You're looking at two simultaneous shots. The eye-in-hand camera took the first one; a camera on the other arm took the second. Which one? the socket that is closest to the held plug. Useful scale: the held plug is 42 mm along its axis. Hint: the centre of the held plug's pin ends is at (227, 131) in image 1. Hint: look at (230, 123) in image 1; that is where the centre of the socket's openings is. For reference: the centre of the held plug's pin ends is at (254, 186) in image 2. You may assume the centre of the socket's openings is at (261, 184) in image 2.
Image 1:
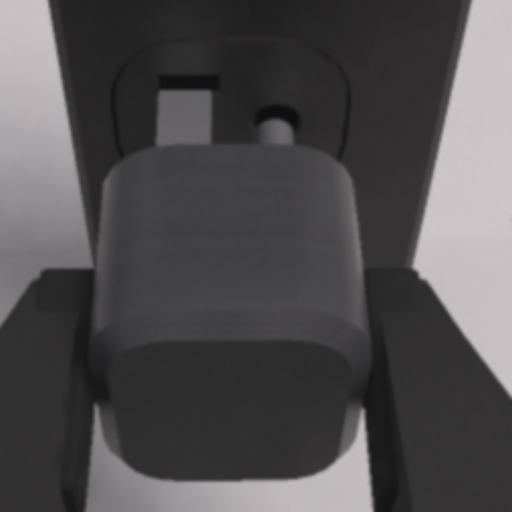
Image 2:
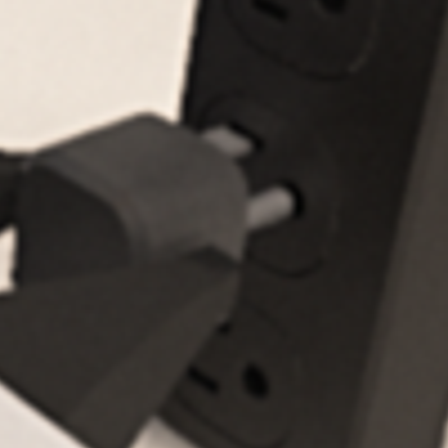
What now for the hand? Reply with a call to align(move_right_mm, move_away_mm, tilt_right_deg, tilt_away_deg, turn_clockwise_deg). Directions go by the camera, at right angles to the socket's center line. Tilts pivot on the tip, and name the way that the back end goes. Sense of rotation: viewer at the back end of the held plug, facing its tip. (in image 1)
align(0.4, -0.1, 0, 0, 0)
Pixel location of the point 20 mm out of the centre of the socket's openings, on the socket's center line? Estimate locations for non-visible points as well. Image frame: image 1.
(231, 243)
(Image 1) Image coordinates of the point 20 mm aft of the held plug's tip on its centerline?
(228, 252)
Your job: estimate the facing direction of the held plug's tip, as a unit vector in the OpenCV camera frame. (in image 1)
[-0.01, -0.79, 0.61]
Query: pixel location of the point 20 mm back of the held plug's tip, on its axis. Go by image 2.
(168, 221)
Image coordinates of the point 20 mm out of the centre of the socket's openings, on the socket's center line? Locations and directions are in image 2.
(175, 219)
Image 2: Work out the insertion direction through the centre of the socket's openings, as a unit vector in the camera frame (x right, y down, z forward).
[0.79, -0.26, 0.56]
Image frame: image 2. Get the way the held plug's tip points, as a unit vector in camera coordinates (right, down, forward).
[0.78, -0.27, 0.56]
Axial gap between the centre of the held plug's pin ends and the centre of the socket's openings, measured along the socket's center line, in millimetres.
1.2 mm
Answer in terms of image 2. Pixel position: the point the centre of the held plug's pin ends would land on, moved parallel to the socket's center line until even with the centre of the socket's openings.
(259, 184)
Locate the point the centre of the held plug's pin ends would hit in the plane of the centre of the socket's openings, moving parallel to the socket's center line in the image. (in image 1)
(227, 124)
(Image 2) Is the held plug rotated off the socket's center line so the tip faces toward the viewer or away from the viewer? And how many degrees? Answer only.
0 degrees
